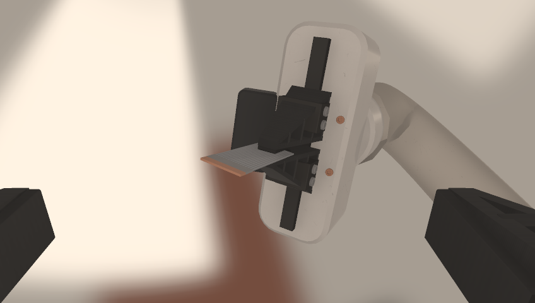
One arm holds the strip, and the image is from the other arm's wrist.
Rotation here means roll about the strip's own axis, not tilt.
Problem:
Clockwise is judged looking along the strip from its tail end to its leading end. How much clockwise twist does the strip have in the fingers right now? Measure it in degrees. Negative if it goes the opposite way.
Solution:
-4.6
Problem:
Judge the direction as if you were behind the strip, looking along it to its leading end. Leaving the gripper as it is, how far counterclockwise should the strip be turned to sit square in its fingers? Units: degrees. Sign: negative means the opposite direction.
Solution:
-4.6
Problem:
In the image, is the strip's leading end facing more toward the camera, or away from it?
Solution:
toward
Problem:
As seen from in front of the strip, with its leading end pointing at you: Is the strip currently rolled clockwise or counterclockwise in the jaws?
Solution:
clockwise
